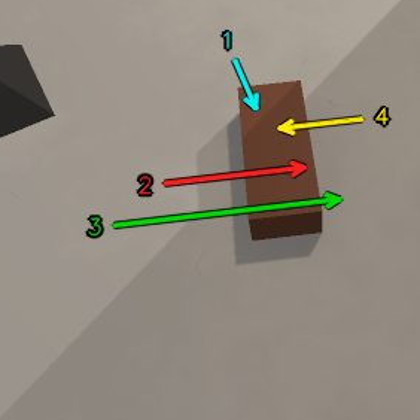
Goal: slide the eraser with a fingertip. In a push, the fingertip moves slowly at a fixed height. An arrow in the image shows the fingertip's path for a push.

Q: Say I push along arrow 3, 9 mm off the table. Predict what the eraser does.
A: It slides, and turns counterclockwise by about 55° (seen from above).
